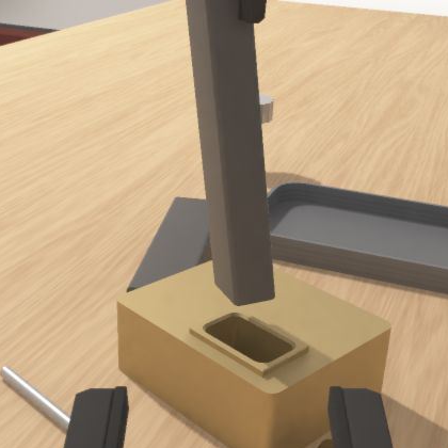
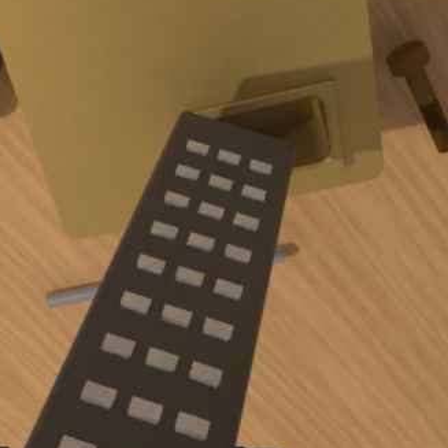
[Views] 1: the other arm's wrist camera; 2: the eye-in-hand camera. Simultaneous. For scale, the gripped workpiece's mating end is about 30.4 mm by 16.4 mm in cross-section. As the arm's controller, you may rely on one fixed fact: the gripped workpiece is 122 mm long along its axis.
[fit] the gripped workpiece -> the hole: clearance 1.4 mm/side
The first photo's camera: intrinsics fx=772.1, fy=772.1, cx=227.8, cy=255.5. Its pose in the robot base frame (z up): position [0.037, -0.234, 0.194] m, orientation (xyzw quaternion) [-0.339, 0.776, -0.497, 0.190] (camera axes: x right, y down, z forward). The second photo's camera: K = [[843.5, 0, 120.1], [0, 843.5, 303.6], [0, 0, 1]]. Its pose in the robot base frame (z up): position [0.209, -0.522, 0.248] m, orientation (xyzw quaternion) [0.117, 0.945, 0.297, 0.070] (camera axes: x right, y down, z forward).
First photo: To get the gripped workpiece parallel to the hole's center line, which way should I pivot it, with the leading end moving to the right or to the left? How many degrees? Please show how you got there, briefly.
Leading end at (244, 290)
50 mm back along its center line: (232, 164)
If it were straight, that would be at (251, 169)
The difference has a component of 19.2 px to the left
At about 2.73 px/mm, that's 19.2 / 2.73 = 7.0 mm
Its tail end leans asin(7.0 / 50) = 8° that way, so its leading end points to the right
=> left, 8 degrees

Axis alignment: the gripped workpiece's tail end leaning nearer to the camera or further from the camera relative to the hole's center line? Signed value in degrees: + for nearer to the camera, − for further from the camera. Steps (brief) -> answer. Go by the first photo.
If it were straight, the gripped workpiece would be seen about 62° from end-on
It's seen about 70° from end-on
Its tail end leans 70 - 62 = 8° further from the camera, so its leading end points nearer to the camera
=> -8

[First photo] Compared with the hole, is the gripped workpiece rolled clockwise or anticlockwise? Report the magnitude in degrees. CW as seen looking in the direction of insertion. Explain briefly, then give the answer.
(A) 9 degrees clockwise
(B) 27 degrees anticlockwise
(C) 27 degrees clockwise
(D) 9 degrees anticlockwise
Across its leading end, its midline runs from (224, 294) to (263, 287)
Matched to the hole, that would run from (229, 297) to (258, 284)
So it's rolled about 27° clockwise
=> C

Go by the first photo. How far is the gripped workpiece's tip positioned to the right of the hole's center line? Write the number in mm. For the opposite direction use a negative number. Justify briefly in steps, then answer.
Leading end at (244, 290), hole at (248, 336)
Gap along the axis ≈ 14.3 mm
Pushed straight in, it lands at (242, 322)
Its miss has a component of 7.2 px to the left
Scale that way ≈ 2.55 px/mm
Offset = 7.2 / 2.55 = 2.8 mm
=> -2.8

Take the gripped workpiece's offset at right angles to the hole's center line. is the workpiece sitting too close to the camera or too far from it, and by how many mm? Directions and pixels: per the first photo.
too far from the camera, 10.3 mm
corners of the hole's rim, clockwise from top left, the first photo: (201, 327), (235, 311), (297, 345), (262, 363)
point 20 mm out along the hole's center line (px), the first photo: (251, 290)
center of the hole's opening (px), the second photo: (265, 143)
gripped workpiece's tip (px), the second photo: (230, 154)
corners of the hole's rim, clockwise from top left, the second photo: (196, 124), (323, 95), (332, 161), (211, 187)
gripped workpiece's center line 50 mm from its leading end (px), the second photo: (193, 266)
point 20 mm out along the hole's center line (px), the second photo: (271, 177)
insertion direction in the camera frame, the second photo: [0.06, -0.58, 0.81]
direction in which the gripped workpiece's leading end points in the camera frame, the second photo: [0.25, -0.60, 0.76]
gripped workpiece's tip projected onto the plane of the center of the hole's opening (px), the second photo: (227, 131)
